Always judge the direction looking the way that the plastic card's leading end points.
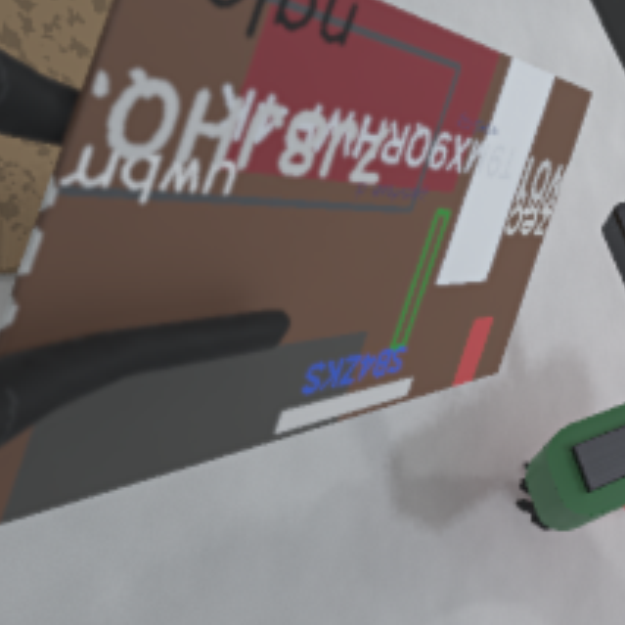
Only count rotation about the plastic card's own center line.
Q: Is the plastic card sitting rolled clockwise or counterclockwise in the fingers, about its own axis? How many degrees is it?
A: Clockwise, 20 degrees
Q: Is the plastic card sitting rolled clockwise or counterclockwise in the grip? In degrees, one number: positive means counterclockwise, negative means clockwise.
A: -20
